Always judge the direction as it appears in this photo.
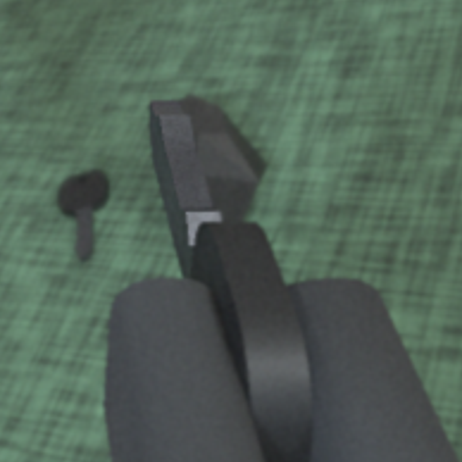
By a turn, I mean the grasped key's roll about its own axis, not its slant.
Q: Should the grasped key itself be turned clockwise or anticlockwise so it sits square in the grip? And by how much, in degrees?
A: 1 degree clockwise

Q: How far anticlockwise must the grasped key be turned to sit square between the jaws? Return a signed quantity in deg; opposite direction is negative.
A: -1
